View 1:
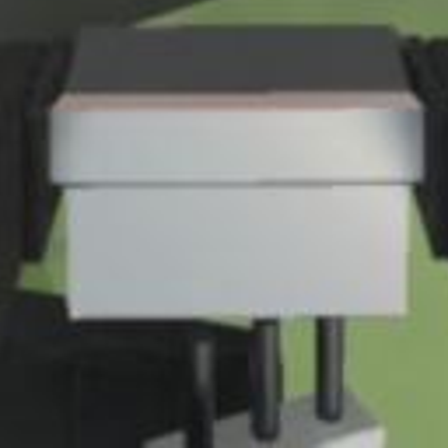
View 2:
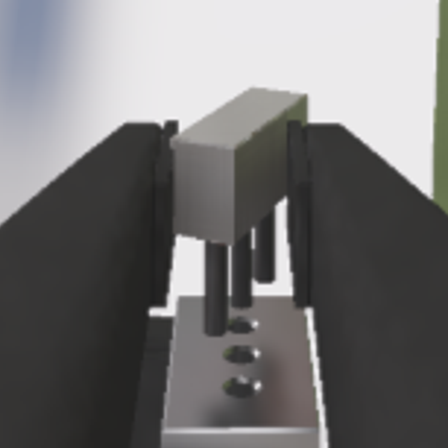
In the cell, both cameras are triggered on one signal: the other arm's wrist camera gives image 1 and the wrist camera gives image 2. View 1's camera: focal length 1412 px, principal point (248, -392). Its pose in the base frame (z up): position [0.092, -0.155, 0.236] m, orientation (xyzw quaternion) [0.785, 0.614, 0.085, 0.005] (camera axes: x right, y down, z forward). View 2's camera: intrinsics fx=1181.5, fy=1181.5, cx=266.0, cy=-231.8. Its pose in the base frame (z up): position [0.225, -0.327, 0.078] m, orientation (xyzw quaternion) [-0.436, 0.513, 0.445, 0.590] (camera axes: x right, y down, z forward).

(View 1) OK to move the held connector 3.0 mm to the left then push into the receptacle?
No. Twist the held connector 25° anticlockwise, as seen from its back end. Then make that move, and guide it straight in.

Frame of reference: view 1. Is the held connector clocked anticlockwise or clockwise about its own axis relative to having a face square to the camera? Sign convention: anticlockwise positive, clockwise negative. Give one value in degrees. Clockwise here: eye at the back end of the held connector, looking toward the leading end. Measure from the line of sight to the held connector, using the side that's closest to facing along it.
-26

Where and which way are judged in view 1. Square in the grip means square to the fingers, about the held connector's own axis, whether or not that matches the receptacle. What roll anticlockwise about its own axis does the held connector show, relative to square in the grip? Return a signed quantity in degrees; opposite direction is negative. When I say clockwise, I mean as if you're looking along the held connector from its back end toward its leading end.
-25
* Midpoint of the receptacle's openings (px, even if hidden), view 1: (237, 271)
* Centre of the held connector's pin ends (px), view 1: (265, 317)
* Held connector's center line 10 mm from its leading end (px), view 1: (265, 405)
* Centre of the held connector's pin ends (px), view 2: (241, 304)
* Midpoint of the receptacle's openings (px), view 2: (241, 354)
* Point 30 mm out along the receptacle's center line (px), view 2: (243, 127)
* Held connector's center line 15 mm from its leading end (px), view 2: (242, 192)
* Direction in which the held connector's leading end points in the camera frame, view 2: [-0.01, 1.00, 0.02]
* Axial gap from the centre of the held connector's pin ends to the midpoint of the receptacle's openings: 5.3 mm
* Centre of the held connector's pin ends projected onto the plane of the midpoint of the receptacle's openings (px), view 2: (240, 343)
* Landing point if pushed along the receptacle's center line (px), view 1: (265, 271)
